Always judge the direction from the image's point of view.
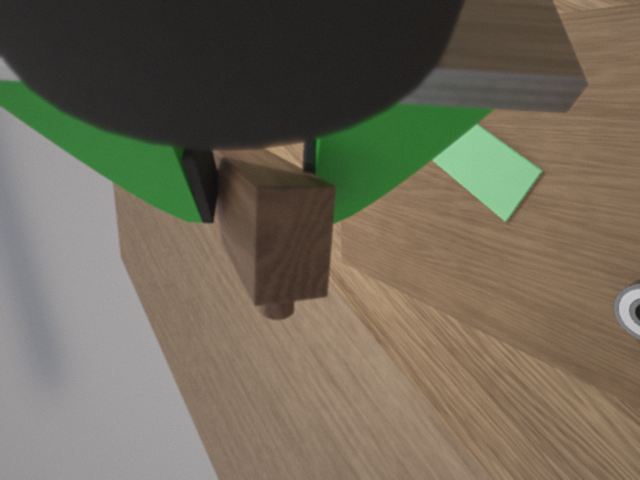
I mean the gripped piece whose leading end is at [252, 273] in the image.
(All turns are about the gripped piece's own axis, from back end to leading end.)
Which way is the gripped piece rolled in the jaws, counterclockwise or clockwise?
Counterclockwise
